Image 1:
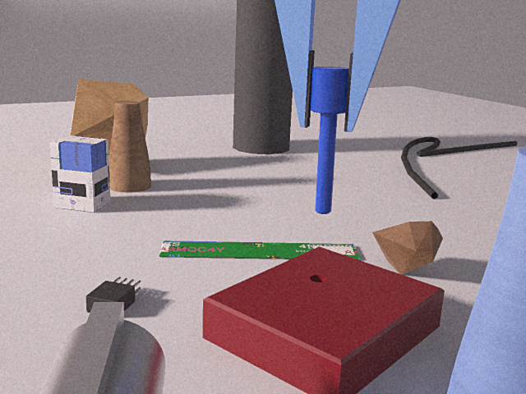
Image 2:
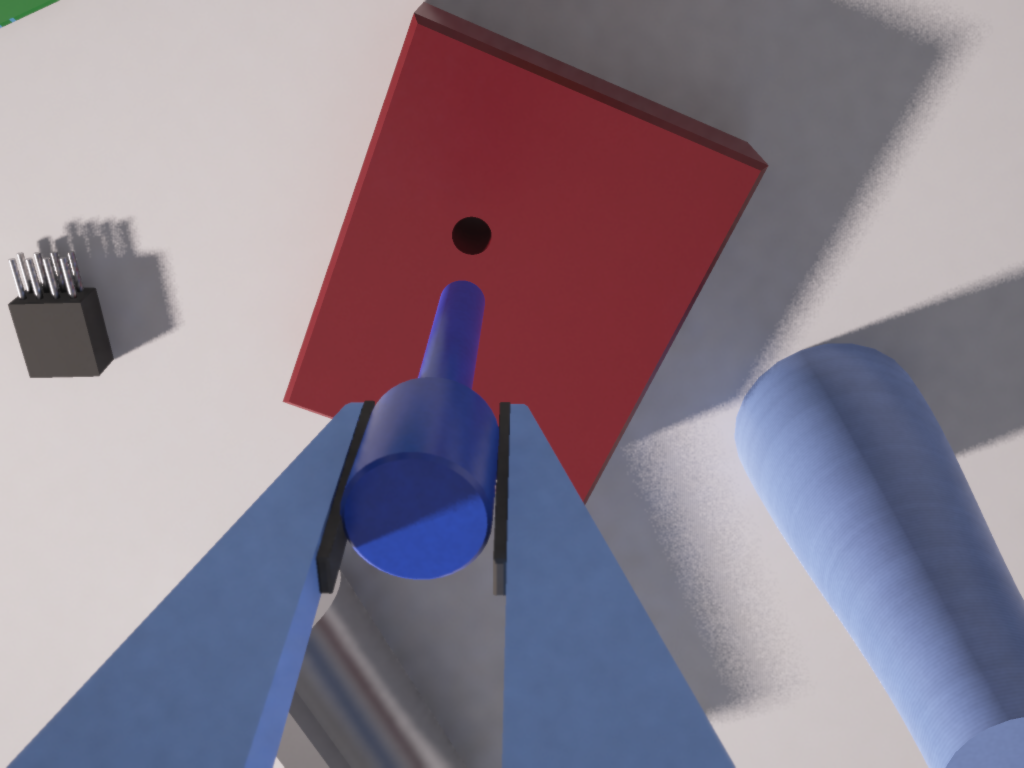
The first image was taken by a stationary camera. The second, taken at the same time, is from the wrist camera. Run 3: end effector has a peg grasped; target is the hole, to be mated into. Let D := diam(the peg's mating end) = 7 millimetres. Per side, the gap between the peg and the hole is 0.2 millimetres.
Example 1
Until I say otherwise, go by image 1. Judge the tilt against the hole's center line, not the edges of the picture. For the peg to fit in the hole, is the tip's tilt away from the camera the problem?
No
